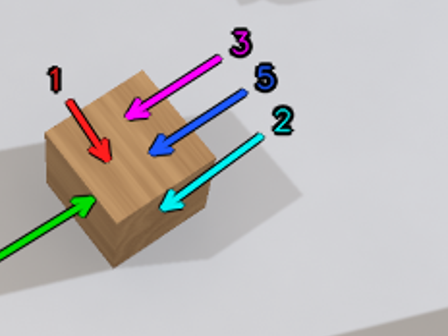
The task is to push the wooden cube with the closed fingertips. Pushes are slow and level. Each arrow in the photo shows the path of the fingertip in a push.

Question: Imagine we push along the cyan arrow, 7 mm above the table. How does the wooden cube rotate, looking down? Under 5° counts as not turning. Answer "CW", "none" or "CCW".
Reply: CW
